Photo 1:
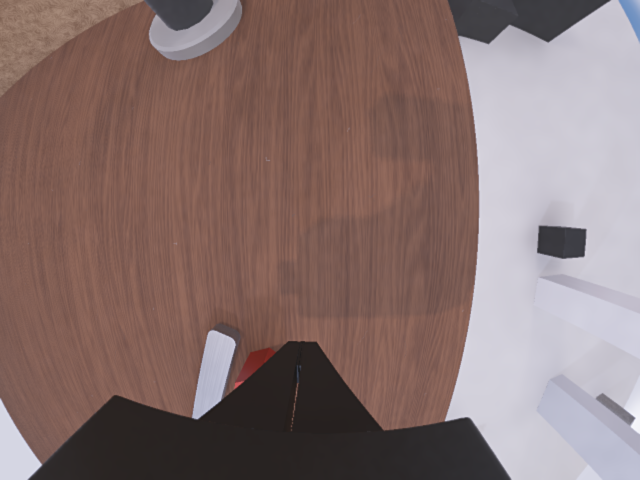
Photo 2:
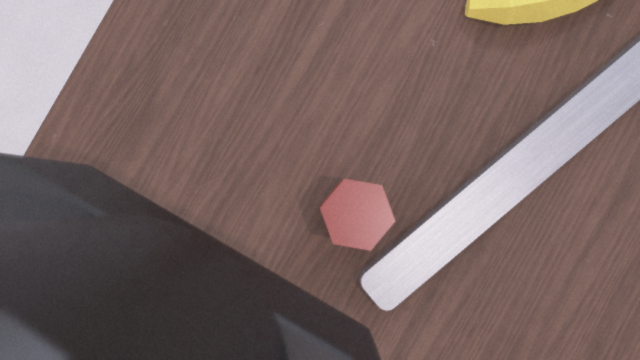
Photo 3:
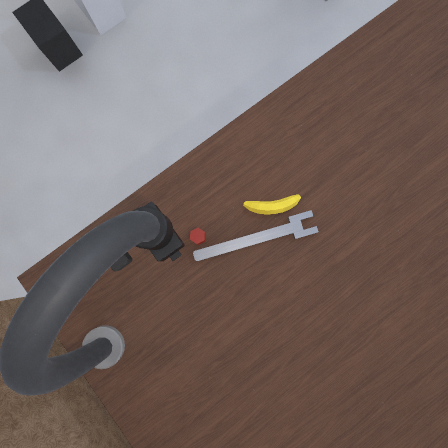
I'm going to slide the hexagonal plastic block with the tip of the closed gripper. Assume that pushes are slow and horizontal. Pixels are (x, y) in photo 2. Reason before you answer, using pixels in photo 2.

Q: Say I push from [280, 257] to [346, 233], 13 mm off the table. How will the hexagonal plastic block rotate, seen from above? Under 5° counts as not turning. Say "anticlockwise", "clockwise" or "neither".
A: Center of mass: [354, 213]
Looking along the push, its line passes 9 mm right of the center of mass.
Pushing on the right turns it counterclockwise.
Answer: anticlockwise
